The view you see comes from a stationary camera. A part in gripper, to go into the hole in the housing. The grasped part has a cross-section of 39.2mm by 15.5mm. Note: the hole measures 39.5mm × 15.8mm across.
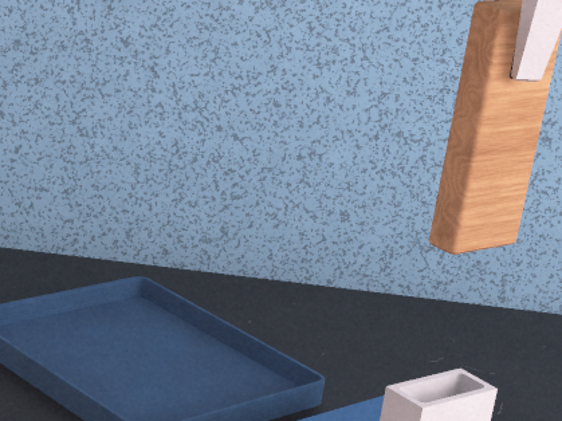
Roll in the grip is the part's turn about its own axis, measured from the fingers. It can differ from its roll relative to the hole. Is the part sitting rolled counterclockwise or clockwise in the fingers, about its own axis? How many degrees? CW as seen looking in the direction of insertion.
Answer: counterclockwise, 22°
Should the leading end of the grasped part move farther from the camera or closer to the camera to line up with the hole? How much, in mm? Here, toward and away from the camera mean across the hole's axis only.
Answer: 0.0 mm
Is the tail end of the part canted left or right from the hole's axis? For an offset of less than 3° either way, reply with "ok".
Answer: ok
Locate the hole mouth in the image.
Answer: (442, 387)
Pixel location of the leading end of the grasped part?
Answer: (472, 243)
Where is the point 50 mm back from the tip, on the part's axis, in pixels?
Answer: (496, 126)
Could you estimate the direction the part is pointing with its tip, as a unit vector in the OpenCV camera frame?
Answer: [-0.11, 0.91, 0.39]
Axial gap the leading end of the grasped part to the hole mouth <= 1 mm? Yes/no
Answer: no
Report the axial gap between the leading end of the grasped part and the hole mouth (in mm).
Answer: 66.0 mm
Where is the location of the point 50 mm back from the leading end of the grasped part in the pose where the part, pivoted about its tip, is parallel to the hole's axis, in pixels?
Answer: (496, 126)
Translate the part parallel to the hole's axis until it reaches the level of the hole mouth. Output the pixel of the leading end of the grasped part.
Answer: (442, 387)
